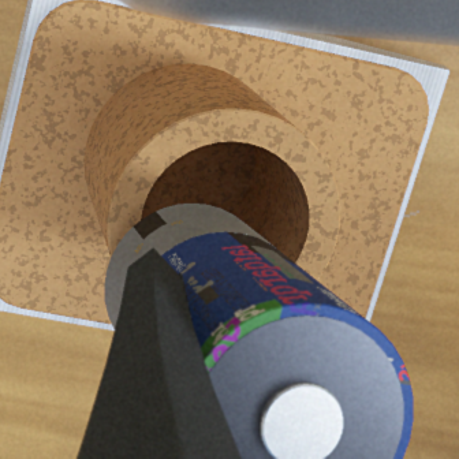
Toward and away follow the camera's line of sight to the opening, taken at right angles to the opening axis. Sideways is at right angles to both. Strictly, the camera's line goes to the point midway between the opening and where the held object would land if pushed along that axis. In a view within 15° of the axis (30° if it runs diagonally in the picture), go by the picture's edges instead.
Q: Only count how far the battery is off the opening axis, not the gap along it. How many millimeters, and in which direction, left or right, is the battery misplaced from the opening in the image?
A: 12.7 mm, left

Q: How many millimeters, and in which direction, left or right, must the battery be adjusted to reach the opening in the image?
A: 12.7 mm, right

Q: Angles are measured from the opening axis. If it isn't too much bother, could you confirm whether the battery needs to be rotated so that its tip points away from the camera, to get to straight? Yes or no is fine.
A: No

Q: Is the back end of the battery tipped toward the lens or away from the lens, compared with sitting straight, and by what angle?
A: Toward the lens, 5°

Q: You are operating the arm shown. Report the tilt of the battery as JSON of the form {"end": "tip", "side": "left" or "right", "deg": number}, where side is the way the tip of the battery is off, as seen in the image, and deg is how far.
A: {"end": "tip", "side": "left", "deg": 5}

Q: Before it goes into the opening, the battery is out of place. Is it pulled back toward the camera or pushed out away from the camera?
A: Pushed out
